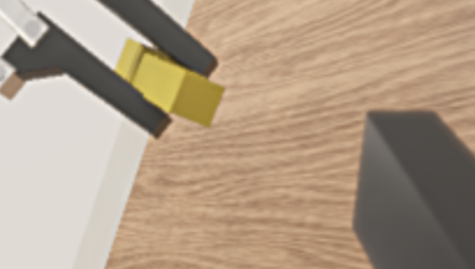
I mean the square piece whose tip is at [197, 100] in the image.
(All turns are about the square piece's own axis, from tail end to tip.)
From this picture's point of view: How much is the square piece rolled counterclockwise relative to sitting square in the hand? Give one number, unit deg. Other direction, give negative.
18
